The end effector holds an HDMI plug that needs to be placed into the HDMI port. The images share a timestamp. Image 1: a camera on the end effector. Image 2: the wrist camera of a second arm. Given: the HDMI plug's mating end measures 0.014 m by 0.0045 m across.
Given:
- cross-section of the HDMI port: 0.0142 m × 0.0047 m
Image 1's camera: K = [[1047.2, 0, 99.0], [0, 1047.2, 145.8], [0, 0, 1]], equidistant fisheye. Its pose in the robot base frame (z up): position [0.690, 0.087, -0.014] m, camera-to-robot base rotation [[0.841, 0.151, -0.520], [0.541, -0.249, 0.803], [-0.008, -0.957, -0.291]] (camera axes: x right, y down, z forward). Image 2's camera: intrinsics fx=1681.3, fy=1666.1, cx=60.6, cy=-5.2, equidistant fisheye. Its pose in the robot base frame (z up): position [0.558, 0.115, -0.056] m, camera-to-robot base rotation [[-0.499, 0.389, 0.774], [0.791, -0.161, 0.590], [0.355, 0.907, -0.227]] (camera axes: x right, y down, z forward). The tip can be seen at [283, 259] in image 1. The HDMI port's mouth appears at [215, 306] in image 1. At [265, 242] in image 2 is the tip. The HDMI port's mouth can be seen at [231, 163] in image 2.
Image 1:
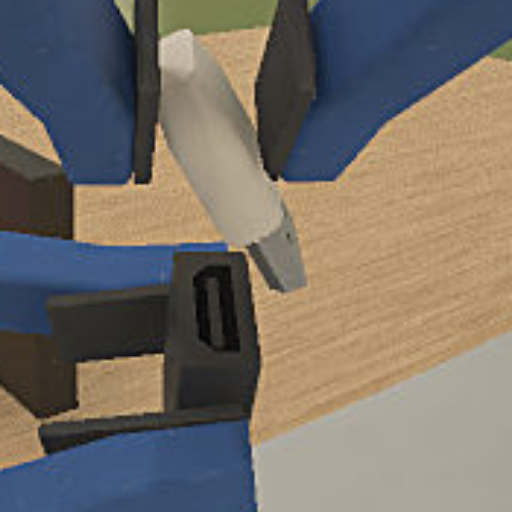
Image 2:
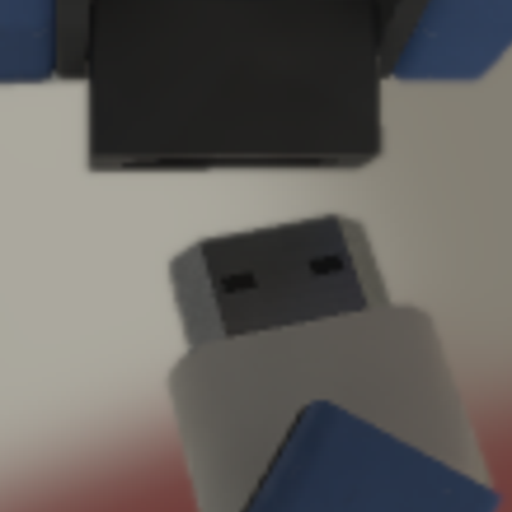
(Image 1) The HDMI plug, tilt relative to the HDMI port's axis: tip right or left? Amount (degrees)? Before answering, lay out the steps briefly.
Tip at [283, 259]
20 mm back along its center line: [206, 123]
If it were straight, that would be at [308, 121]
The difference has a component of 100.3 px left
At about 9.34 px/mm, that's 100.3 / 9.34 = 10.7 mm
Its back end leans asin(10.7 / 20) = 32° that way, so its tip points right
Answer: 32 degrees right

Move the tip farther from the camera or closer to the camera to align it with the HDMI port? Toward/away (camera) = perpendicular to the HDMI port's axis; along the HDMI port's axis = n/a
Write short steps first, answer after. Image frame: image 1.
Image 1: tip at [283, 259], HDMI port at [215, 306]
Image 2: tip at [265, 242], HDMI port at [231, 163]
Let g be the gap along the axis, d the offset away from image 1's camera, and s the offset to the right in image 1
s ≈ 7.1 mm
In image 1 it looks 6.5 mm out along the axis: 0.69 g + 0.72 d - 0.03 s = 6.5
In image 2 it looks 5.7 mm out along the axis: 0.99 g + 0.04 d + 0.11 s = 5.7
Solving: g = 4.8 mm, d = 4.7 mm
Answer: Closer

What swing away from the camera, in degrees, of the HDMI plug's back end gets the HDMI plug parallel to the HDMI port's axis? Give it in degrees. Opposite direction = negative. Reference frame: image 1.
-4

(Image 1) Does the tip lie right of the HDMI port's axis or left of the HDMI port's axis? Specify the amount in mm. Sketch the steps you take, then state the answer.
Tip at [283, 259], HDMI port at [215, 306]
Gap along the axis ≈ 4.8 mm
Pushed straight in, it lands at [278, 287]
Its miss has a component of 59.3 px right
Scale that way ≈ 8.4 px/mm
Offset = 59.3 / 8.4 = 7.1 mm
Answer: 7.1 mm right

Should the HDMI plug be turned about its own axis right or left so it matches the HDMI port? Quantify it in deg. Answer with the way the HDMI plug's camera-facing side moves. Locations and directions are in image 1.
1 degree left
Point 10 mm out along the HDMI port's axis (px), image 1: [223, 244]
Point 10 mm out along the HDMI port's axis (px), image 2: [232, 314]
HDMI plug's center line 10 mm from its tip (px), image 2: [302, 360]
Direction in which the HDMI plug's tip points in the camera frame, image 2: [-0.18, -0.71, 0.68]
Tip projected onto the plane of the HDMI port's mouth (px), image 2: [264, 175]

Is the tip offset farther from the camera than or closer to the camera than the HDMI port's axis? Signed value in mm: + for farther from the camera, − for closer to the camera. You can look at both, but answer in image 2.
+8.2

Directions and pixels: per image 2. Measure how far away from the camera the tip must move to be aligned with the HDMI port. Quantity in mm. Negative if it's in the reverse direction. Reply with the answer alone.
-8.2
